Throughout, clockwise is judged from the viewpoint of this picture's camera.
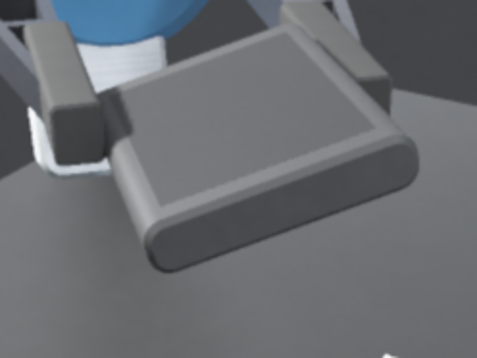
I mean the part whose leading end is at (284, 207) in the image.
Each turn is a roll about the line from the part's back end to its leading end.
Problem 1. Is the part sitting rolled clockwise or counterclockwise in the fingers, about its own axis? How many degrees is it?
counterclockwise, 14.5°
